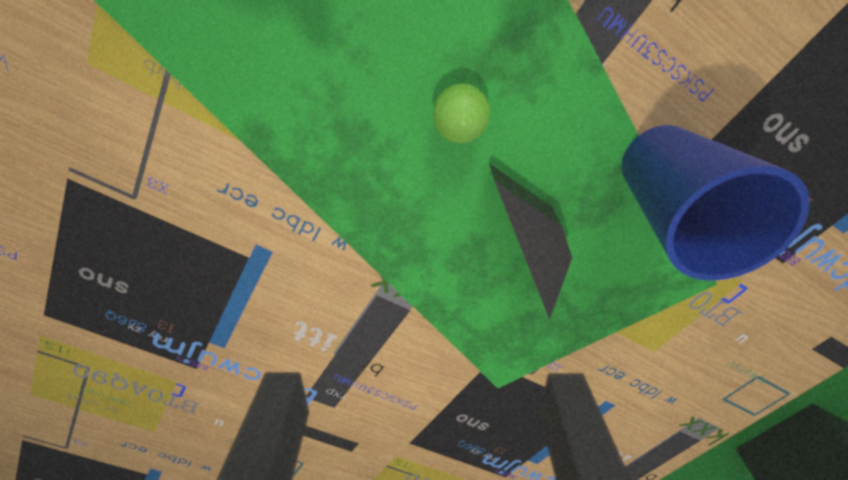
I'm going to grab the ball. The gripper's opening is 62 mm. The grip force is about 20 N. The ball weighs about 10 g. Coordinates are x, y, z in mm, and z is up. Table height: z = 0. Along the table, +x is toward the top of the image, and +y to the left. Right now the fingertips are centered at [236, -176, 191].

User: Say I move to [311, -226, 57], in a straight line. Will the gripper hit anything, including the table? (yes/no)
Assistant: no
